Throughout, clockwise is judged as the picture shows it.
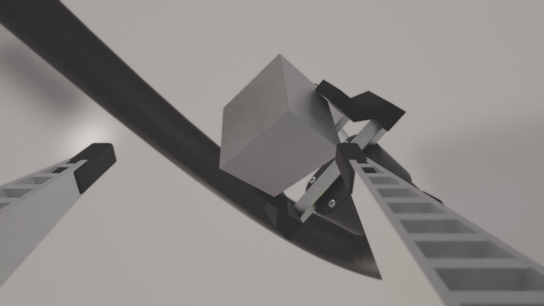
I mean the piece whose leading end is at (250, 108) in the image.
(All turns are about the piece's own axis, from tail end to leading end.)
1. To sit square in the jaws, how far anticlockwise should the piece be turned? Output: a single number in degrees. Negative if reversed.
22

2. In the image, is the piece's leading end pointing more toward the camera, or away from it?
Toward
